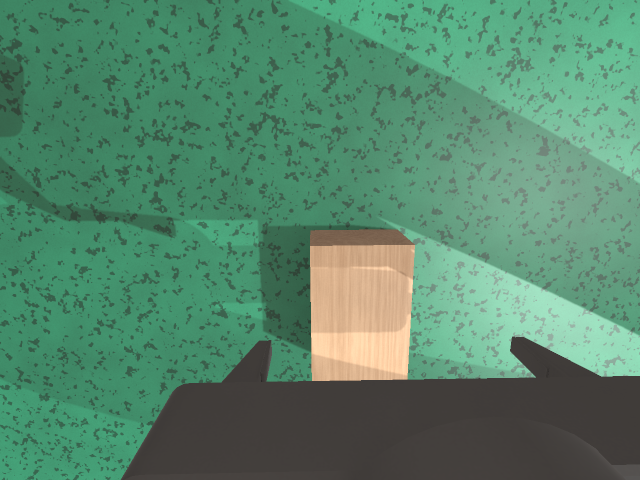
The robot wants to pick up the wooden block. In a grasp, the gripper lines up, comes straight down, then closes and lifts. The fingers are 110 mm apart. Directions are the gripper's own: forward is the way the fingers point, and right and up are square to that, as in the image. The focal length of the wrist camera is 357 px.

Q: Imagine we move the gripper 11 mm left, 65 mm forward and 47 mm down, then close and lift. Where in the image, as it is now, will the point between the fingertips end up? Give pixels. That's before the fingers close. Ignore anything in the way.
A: (351, 358)

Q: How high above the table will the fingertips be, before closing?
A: 16 mm

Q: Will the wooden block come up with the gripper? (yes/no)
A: yes
